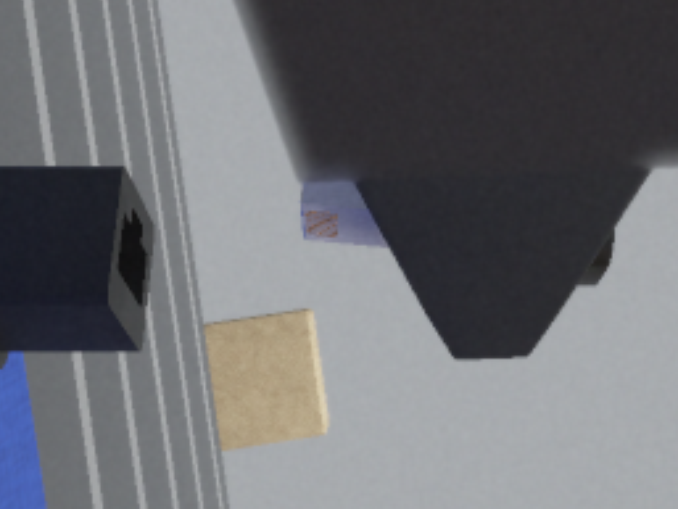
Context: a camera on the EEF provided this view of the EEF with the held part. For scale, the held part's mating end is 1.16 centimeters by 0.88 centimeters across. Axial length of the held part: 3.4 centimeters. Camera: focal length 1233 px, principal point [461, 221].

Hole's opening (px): [132, 261]
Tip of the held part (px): [304, 194]
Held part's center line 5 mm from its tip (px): [349, 198]
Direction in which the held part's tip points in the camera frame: [-0.99, -0.09, -0.06]
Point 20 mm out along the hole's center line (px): [311, 261]
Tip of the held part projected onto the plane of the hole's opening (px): [128, 194]
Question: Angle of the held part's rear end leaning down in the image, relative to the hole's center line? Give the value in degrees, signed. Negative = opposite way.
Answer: 5
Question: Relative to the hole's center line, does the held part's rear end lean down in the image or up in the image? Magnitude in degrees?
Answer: 5 deg down
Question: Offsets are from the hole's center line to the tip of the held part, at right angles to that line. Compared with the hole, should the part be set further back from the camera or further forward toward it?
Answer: Further back
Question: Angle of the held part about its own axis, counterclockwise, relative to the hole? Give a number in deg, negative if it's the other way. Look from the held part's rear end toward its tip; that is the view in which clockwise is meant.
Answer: 4
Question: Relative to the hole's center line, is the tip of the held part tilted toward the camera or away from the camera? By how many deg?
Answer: 2 deg toward
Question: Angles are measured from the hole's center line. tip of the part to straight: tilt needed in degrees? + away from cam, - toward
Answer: +2°
